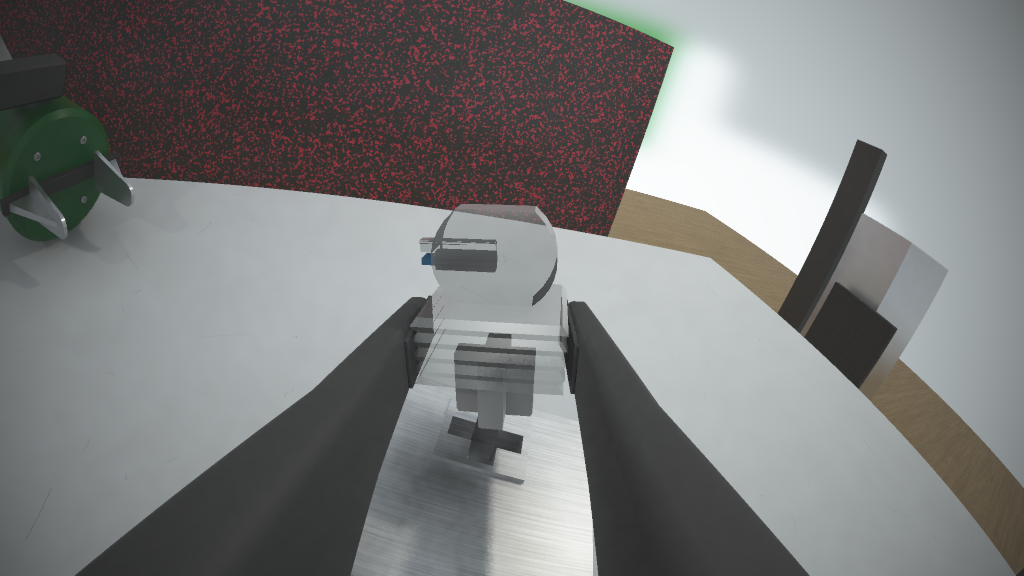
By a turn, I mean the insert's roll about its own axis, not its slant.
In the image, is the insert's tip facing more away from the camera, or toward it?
Away

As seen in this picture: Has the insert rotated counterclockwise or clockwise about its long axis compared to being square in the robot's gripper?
Clockwise

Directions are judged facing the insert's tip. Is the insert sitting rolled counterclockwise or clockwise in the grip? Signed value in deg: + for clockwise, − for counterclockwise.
-4

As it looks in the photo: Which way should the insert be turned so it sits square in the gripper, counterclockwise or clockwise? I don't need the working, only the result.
Counterclockwise
